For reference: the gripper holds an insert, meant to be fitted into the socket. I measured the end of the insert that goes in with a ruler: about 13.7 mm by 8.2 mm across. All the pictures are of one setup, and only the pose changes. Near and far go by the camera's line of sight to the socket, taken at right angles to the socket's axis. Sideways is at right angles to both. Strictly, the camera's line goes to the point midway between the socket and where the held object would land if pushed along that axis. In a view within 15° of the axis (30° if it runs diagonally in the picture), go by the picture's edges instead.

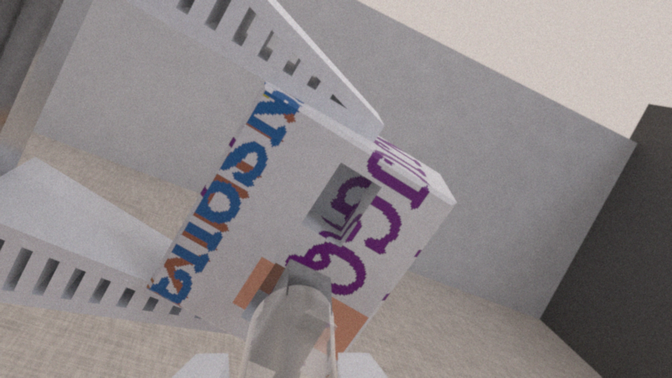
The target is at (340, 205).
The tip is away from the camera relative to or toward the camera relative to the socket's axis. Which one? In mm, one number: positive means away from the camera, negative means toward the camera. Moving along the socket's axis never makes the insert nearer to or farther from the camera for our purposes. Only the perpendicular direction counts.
15.7
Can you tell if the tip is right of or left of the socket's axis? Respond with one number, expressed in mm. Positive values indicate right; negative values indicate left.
-6.6
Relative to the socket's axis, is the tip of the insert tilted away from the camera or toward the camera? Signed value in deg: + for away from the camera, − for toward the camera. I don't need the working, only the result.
-0.8
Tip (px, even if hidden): (293, 296)
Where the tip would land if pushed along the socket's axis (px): (297, 275)

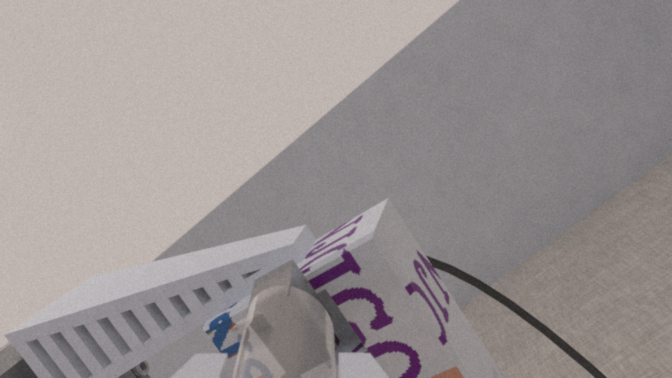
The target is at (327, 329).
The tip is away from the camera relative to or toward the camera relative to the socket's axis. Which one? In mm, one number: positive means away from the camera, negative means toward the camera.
-4.8
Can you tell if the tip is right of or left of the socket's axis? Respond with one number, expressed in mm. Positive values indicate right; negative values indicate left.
-8.5
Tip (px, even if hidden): (293, 296)
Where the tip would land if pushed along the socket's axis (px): (298, 289)

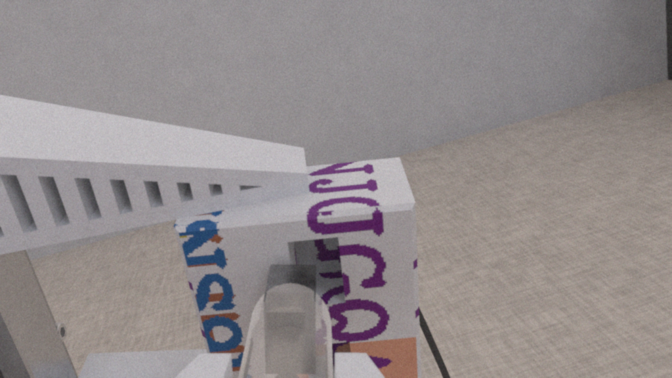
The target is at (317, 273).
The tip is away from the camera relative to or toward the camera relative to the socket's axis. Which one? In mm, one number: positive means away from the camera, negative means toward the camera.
4.2
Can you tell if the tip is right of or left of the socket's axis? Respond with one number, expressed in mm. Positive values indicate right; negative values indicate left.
-4.2
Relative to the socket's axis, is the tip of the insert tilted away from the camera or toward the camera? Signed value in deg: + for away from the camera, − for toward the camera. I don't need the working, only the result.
7.7
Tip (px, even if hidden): (293, 296)
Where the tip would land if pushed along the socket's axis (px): (294, 291)

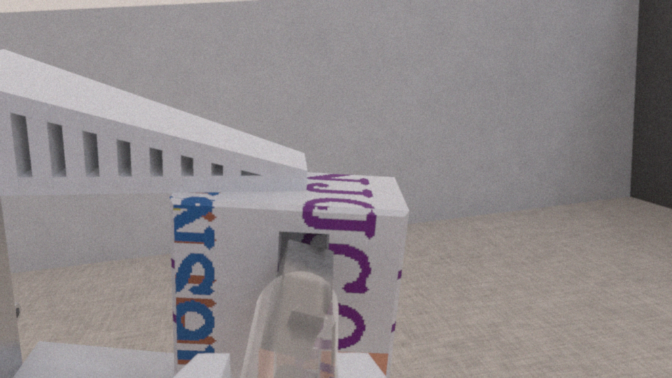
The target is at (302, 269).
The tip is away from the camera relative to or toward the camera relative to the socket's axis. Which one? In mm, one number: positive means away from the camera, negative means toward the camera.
0.2
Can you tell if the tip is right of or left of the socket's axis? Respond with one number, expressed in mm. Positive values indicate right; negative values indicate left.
-0.2
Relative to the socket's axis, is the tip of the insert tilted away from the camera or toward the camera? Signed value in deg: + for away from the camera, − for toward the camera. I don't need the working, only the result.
-9.4
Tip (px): (300, 273)
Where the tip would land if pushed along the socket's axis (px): (301, 269)

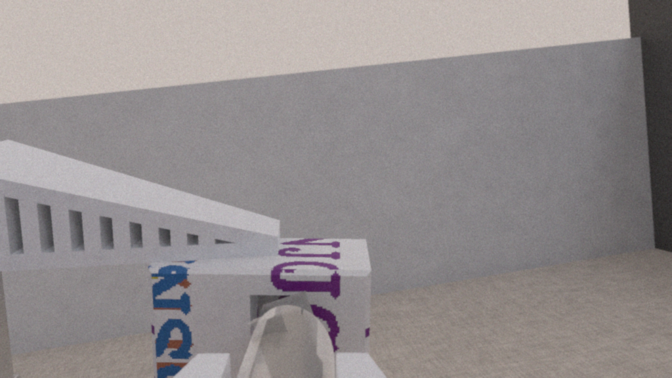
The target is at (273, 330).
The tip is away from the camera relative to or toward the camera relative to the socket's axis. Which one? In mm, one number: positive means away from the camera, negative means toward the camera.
-2.8
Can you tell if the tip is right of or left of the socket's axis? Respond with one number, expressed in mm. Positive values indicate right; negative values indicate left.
4.2
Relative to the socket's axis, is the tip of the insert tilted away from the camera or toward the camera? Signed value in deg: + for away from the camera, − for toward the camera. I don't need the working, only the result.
6.3
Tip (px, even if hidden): (296, 330)
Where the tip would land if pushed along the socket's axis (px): (297, 321)

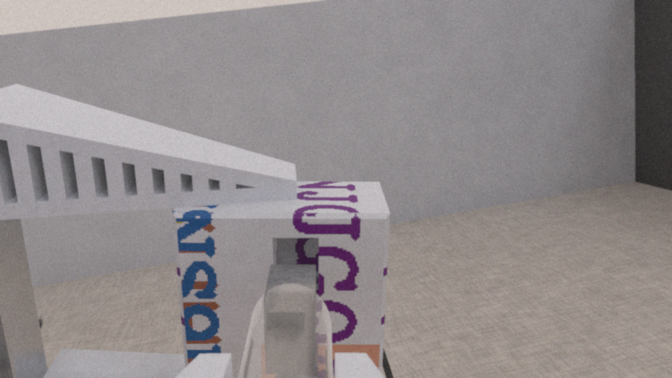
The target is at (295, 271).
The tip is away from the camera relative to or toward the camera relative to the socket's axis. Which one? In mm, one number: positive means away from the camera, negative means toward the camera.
0.0
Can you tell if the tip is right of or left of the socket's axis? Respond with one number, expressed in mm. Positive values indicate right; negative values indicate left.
0.0
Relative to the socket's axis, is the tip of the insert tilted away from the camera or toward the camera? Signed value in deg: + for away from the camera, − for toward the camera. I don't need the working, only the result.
0.0
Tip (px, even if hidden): (293, 296)
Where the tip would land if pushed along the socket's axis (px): (295, 271)

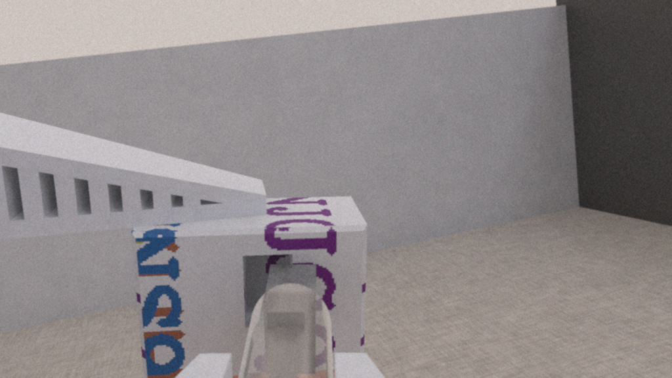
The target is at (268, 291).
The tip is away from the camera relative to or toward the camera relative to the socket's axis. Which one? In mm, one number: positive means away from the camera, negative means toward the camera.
0.3
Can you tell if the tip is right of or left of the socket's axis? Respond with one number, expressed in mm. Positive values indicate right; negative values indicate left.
4.6
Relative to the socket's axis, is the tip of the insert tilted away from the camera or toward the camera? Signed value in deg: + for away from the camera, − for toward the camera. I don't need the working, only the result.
-3.8
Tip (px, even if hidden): (293, 296)
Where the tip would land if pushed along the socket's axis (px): (293, 290)

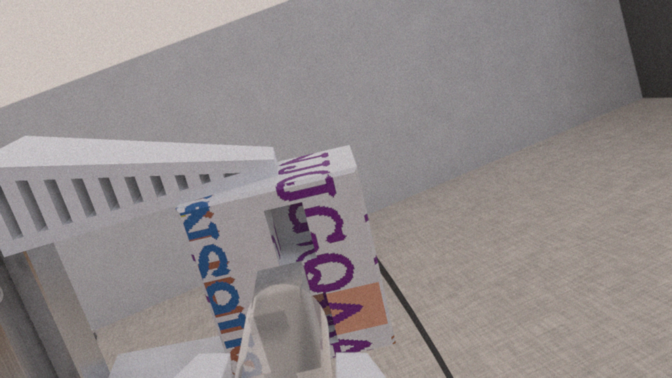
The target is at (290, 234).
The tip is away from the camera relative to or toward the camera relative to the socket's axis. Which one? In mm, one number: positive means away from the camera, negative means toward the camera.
-0.1
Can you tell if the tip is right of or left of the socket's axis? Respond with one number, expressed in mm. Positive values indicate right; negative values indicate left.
0.2
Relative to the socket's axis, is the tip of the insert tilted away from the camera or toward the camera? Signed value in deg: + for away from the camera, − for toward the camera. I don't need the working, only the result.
0.3
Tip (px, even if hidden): (289, 296)
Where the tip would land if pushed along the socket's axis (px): (291, 234)
